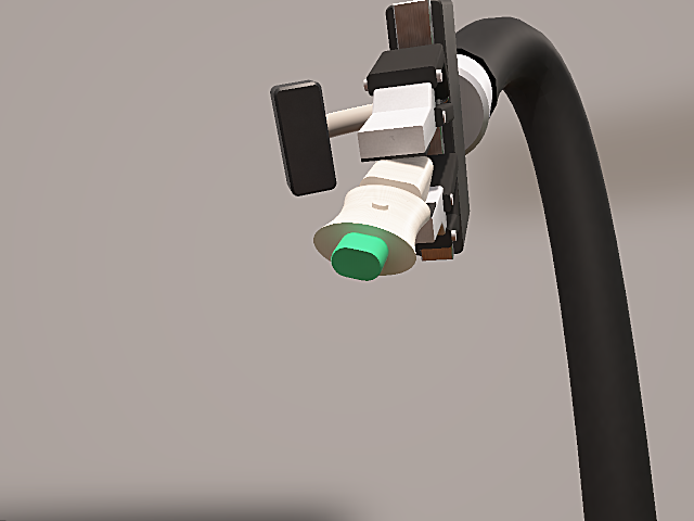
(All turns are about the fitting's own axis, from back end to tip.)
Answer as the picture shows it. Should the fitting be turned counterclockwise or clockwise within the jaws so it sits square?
counterclockwise

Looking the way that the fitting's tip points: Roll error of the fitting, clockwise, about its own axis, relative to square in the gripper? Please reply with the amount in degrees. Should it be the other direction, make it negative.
-16
